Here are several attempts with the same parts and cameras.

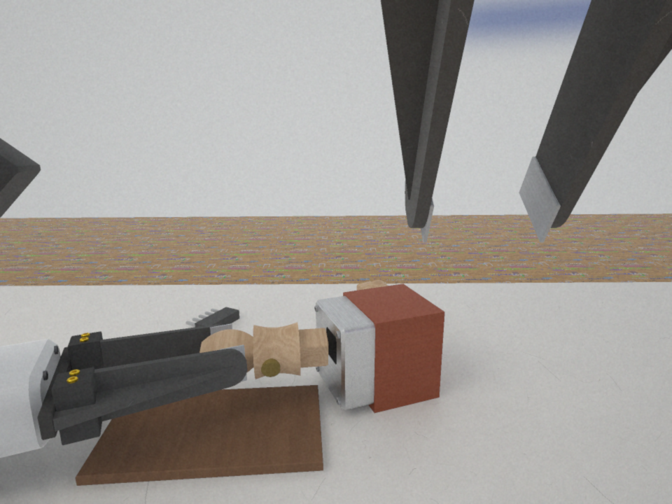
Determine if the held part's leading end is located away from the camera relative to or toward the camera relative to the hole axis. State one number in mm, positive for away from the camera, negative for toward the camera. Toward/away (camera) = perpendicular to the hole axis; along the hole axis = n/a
-0.1
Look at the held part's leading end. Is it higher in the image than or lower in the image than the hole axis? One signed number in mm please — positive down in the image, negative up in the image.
+0.2
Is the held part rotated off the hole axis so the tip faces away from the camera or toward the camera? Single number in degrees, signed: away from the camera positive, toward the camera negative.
-11
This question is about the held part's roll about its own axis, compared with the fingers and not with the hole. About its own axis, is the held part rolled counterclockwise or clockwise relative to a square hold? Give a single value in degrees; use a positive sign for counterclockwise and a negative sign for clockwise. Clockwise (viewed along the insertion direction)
-16
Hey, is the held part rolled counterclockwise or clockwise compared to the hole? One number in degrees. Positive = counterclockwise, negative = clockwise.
-12
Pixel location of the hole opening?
(331, 345)

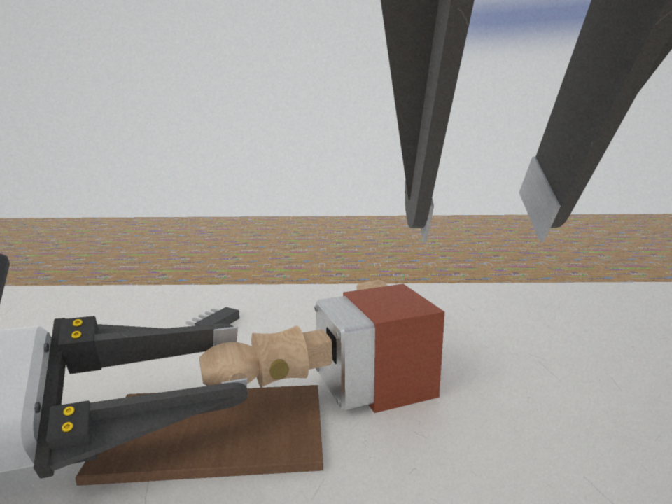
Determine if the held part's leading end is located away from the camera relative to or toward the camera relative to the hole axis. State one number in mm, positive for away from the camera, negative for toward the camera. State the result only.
+0.2
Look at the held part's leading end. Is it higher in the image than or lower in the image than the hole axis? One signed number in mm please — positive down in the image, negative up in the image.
+0.4
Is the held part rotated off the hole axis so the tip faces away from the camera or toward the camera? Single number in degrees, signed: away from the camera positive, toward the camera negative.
0
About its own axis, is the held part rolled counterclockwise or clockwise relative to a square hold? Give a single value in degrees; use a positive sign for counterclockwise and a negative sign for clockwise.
+30
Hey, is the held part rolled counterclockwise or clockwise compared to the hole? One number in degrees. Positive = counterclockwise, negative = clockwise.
0
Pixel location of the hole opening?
(331, 345)

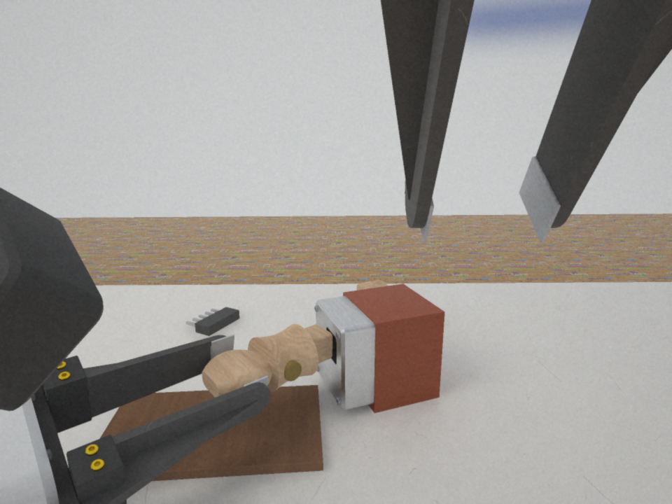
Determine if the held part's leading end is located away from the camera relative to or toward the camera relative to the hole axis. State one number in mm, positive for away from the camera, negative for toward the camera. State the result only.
+1.4
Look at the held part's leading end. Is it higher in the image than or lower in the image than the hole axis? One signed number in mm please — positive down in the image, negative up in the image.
-3.7
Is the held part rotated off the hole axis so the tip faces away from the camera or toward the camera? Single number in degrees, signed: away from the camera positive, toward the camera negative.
+17
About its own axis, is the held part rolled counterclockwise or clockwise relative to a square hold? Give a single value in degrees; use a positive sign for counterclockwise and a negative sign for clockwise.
+14
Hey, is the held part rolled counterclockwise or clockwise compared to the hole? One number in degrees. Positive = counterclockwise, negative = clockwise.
-2
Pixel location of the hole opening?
(331, 345)

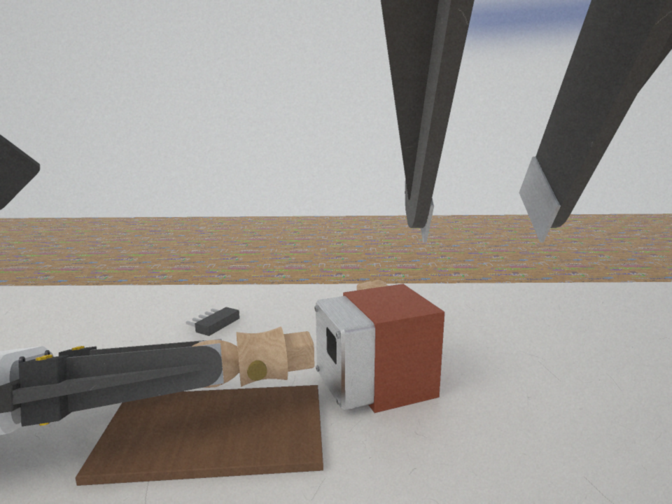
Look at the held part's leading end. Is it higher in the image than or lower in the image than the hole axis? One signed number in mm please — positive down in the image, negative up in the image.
+0.1
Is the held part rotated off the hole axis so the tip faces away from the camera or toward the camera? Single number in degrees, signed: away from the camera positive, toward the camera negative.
-5
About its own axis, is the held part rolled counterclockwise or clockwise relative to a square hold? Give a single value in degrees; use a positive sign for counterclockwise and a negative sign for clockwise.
-24
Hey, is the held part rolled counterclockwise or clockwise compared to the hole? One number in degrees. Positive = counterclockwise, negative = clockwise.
-1
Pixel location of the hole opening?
(331, 345)

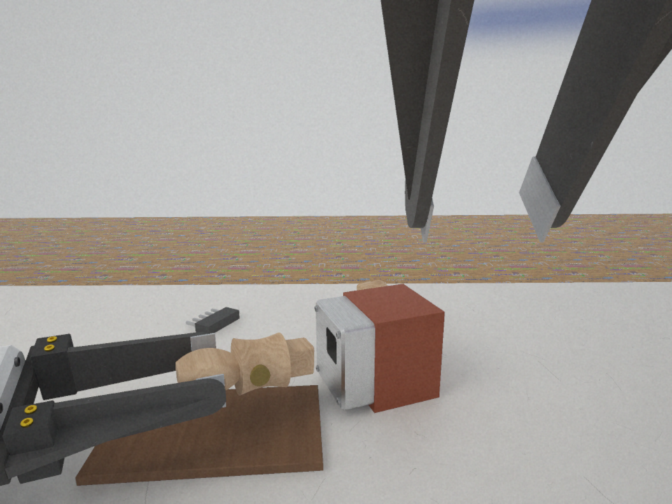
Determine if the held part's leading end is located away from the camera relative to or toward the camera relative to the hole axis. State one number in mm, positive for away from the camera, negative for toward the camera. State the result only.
-2.6
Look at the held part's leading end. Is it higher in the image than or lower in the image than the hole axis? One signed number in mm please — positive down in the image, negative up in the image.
+3.5
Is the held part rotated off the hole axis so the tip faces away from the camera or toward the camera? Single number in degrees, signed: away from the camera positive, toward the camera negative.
+5
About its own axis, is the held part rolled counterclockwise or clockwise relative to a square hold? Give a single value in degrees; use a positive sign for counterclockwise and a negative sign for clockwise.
+14
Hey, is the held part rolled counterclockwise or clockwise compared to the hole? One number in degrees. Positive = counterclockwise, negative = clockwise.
+4
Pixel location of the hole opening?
(331, 345)

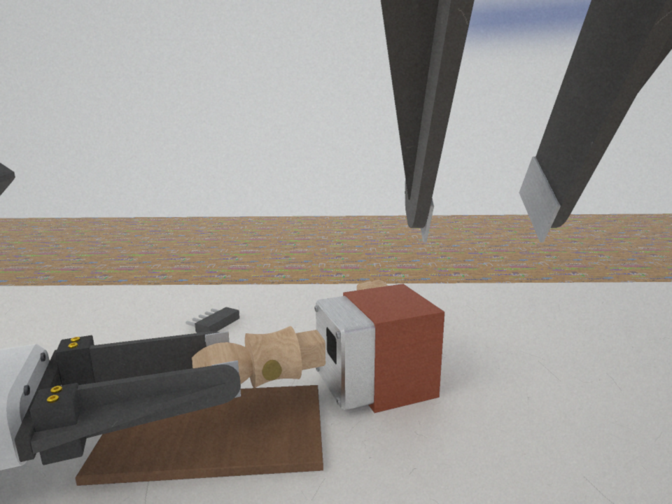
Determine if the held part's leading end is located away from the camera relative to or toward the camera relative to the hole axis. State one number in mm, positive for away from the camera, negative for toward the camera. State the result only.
0.0
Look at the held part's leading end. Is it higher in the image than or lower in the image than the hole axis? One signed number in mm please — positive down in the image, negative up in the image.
0.0
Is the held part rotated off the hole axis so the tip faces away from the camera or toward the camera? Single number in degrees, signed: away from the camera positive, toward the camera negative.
0
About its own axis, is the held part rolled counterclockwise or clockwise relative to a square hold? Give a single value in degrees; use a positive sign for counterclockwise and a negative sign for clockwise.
0
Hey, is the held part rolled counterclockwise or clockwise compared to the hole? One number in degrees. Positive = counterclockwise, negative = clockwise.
0
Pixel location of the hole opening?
(331, 345)

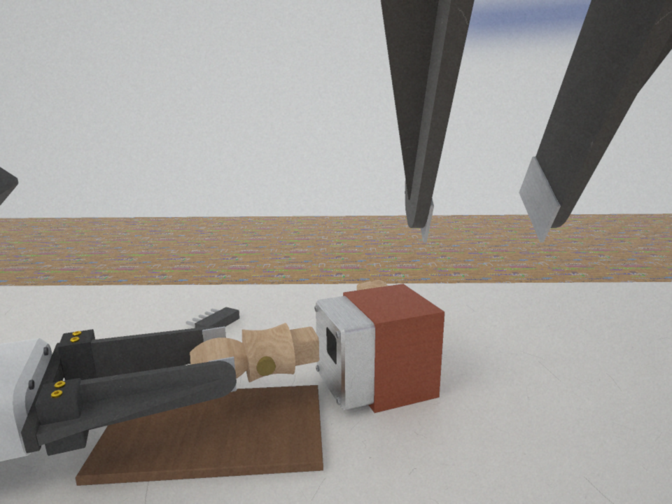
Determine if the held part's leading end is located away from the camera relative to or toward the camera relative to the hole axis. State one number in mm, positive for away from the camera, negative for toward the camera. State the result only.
+8.7
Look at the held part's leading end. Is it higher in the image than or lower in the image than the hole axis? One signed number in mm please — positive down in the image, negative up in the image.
-2.9
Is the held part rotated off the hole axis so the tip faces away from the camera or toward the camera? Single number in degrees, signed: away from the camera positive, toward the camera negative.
-2
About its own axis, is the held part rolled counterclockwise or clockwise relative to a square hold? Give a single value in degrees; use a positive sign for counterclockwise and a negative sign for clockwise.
0
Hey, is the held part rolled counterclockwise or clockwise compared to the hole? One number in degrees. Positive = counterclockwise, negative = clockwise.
-2
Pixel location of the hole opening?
(331, 345)

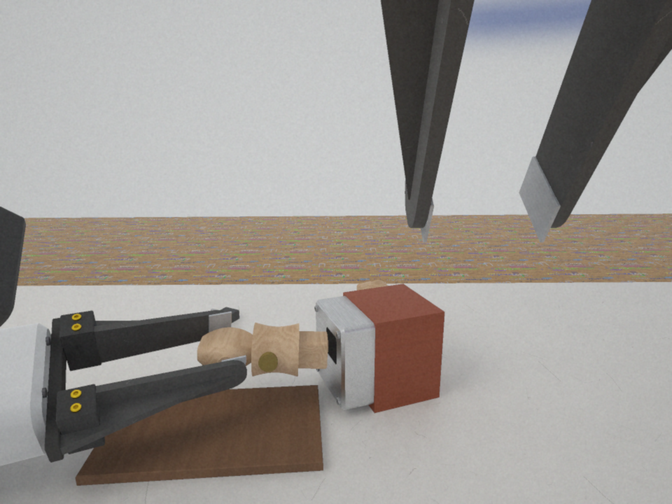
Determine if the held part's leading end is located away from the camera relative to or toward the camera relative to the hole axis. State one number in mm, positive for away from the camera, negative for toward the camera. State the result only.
-3.4
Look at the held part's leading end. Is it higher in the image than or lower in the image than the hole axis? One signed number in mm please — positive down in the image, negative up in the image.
+2.2
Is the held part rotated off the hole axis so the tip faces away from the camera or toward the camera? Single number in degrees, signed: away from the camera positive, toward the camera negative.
-13
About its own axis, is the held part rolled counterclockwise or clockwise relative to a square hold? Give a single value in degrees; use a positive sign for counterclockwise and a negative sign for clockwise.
+24
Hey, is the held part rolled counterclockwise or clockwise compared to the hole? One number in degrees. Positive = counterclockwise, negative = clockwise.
0
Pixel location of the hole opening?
(331, 345)
